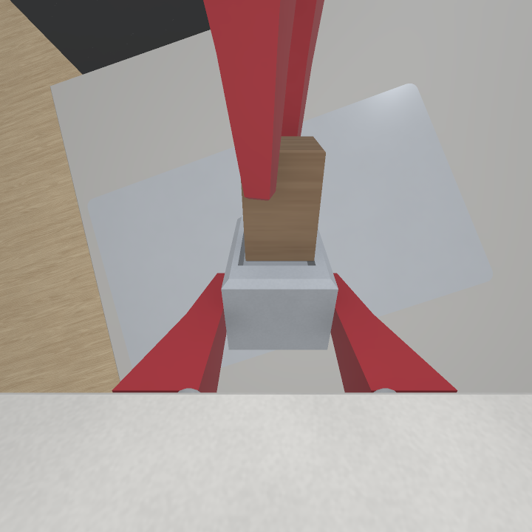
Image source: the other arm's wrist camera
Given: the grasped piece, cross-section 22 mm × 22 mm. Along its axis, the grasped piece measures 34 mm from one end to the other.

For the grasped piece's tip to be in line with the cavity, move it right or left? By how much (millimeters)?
left, 1.0 mm
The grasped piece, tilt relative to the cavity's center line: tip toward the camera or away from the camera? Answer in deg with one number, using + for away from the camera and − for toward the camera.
0.0
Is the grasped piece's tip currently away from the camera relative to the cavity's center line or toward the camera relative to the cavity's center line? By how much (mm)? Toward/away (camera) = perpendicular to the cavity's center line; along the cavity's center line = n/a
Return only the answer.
away, 0.5 mm
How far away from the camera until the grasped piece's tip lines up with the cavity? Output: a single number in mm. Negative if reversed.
-0.5
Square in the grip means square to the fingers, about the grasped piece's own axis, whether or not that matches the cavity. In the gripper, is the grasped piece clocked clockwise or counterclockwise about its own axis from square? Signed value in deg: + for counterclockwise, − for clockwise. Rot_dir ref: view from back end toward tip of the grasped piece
15.0
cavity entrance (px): (276, 246)
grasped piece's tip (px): (278, 245)
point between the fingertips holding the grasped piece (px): (274, 180)
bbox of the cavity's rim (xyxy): [237, 230, 315, 265]
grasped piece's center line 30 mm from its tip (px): (280, 155)
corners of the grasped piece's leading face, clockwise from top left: (250, 231), (305, 231), (312, 261), (247, 261)
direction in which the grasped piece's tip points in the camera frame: [0.00, 0.83, 0.56]
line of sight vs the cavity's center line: 60.3°
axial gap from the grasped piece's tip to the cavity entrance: 0.2 mm
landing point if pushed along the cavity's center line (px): (278, 245)
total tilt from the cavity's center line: 0.0°
